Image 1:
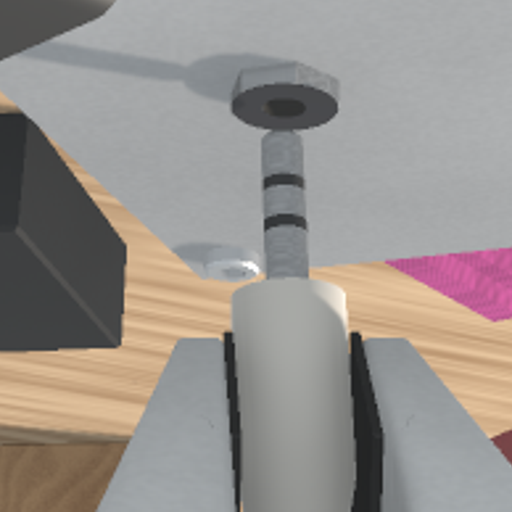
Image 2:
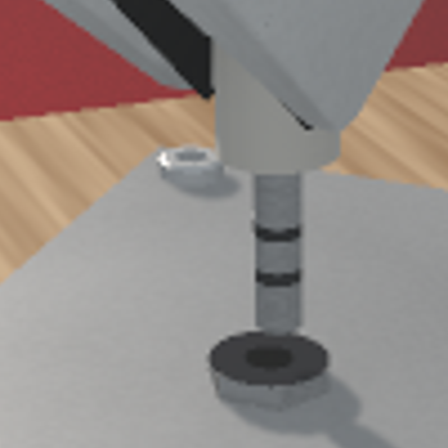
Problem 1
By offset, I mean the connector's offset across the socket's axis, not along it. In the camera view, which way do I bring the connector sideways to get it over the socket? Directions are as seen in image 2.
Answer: To the left
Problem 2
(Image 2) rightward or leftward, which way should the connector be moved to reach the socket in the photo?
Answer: leftward
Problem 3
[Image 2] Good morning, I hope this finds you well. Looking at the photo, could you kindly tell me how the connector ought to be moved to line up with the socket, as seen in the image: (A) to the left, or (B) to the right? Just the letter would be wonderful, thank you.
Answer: A
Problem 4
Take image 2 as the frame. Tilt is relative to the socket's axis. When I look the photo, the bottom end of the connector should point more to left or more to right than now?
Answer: left
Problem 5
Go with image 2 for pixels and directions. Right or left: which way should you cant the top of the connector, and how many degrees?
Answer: Right, 2 degrees
